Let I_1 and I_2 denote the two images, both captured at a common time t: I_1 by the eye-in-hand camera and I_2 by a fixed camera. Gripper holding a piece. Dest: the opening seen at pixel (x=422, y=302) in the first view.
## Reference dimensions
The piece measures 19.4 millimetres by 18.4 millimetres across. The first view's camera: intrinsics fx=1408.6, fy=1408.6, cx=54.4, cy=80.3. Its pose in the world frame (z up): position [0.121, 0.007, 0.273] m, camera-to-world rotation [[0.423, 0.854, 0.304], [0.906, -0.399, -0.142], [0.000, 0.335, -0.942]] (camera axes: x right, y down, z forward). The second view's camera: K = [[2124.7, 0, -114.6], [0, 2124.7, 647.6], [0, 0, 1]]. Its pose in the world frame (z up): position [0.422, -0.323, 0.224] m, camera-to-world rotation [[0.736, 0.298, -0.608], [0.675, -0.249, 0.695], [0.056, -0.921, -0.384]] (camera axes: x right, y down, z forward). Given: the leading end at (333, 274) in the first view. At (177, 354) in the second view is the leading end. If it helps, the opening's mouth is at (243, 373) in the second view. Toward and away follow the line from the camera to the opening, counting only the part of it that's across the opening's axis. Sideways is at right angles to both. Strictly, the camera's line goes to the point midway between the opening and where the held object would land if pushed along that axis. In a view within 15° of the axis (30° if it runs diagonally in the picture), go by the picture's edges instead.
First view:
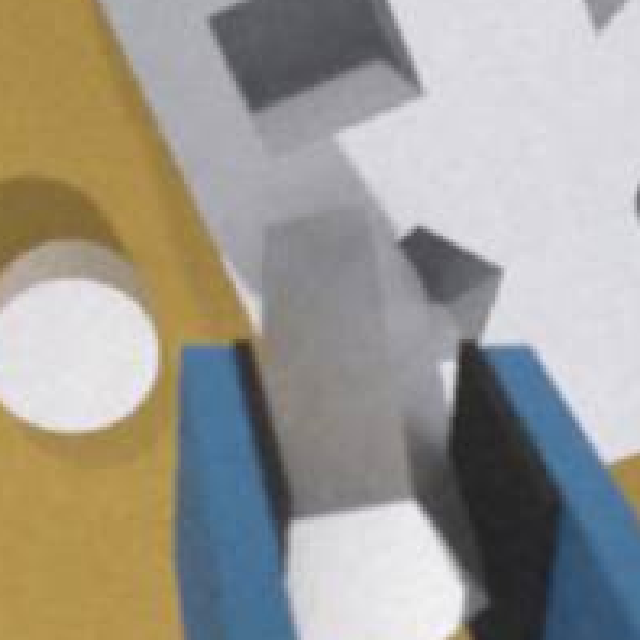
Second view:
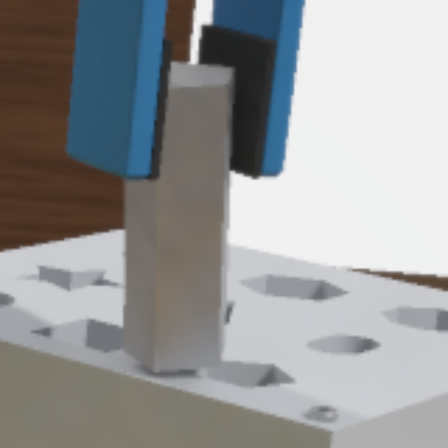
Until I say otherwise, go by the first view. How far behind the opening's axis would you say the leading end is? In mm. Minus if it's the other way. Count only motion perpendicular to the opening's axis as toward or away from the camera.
-10
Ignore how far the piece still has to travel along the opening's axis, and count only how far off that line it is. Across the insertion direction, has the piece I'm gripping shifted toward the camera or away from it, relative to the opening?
It has shifted toward the camera.
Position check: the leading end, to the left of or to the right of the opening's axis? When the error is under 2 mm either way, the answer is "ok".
Left
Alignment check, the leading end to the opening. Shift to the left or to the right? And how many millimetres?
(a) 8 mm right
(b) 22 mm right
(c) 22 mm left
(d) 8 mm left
a
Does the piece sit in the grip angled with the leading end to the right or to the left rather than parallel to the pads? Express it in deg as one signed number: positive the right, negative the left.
8
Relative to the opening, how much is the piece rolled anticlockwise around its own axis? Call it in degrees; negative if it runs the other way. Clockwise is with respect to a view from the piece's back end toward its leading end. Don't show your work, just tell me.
-25
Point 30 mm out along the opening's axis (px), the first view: (495, 447)
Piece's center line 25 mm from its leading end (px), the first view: (345, 400)
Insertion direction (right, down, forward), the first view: [0.00, -0.34, 0.94]
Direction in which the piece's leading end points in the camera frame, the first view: [0.13, -0.39, 0.91]
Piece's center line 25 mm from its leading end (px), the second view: (180, 224)
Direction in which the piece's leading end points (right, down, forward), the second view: [0.04, 0.88, 0.48]
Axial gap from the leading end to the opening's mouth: 3 mm
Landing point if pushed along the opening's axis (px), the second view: (175, 368)
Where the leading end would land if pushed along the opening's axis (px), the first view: (329, 263)
